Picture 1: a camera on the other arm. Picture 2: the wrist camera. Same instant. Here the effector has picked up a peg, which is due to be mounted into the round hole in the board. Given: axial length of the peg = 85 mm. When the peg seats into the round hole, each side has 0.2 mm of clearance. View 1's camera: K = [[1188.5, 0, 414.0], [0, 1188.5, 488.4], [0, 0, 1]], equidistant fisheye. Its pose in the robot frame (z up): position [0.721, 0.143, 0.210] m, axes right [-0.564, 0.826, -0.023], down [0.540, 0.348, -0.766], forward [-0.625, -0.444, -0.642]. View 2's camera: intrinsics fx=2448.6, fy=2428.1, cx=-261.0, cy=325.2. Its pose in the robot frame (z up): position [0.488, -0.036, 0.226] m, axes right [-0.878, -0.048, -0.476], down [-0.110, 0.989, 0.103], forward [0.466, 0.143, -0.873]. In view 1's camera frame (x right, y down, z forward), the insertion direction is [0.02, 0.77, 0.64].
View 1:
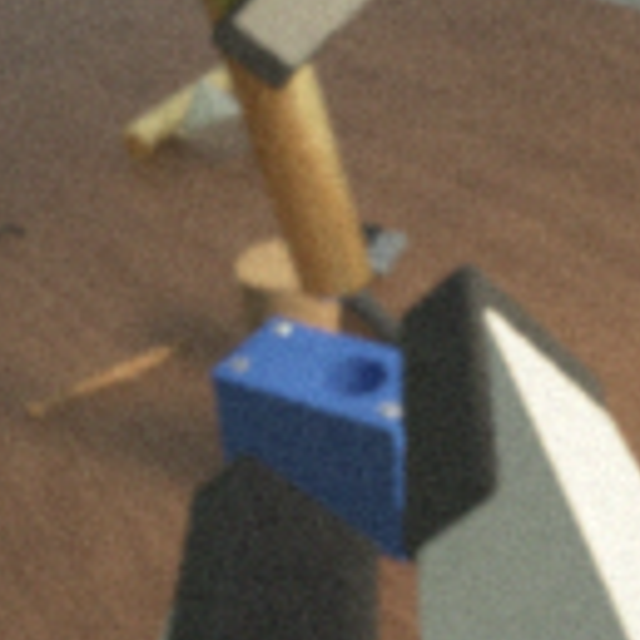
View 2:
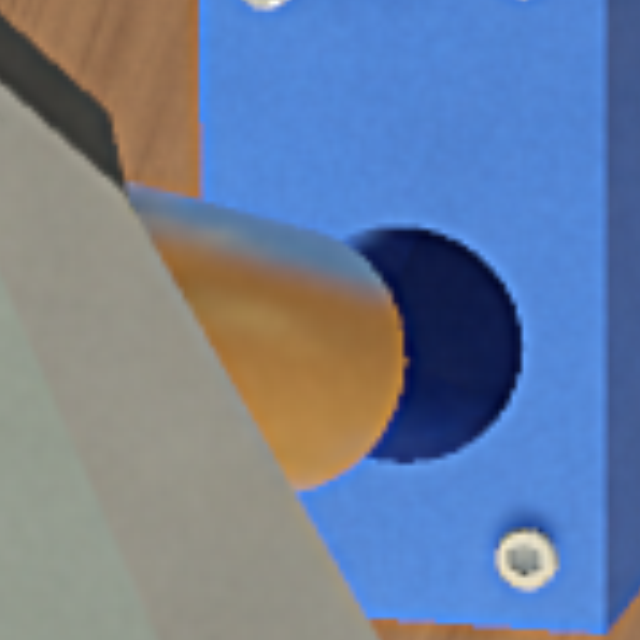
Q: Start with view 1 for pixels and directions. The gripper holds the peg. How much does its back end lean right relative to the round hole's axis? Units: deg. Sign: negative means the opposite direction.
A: -12
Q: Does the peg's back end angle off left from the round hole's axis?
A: Yes
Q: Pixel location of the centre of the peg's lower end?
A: [338, 285]
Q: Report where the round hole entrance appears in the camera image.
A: [353, 375]
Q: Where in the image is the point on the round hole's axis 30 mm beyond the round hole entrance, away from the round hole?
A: [346, 271]
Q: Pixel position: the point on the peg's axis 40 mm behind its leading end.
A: [290, 137]
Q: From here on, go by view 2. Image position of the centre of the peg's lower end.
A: [284, 360]
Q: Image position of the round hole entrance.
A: [398, 344]
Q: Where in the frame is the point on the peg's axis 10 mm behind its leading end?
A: [220, 351]
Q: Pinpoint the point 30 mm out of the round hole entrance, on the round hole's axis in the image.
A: [286, 395]
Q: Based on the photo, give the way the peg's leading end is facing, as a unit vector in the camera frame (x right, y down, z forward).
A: [0.58, 0.07, 0.81]
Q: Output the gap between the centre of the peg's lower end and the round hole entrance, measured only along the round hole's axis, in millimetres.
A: 26 mm
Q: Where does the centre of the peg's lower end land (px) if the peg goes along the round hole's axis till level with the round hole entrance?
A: [382, 320]
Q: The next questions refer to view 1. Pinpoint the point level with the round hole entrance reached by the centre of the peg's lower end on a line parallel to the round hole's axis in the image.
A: [344, 376]
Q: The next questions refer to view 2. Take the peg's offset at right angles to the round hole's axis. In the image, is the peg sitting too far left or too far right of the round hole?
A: Left
